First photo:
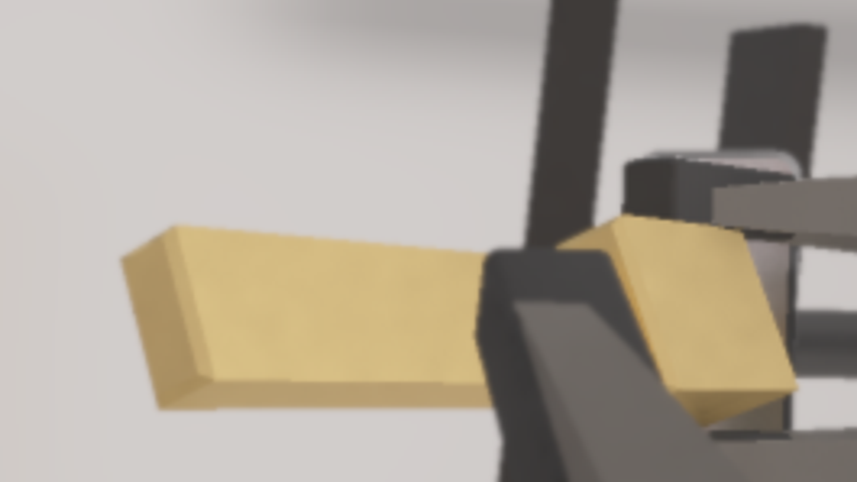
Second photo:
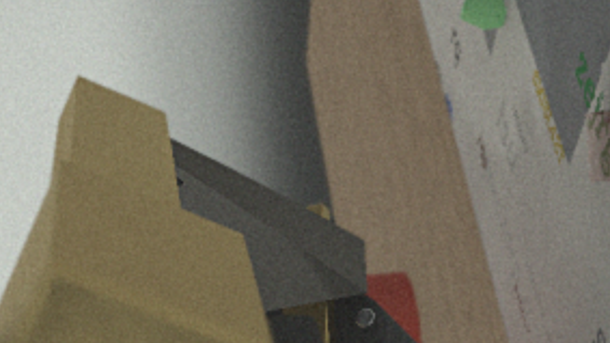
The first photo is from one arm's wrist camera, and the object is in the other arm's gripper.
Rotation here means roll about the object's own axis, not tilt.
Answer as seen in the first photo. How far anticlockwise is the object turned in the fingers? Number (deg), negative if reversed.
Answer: 22.3
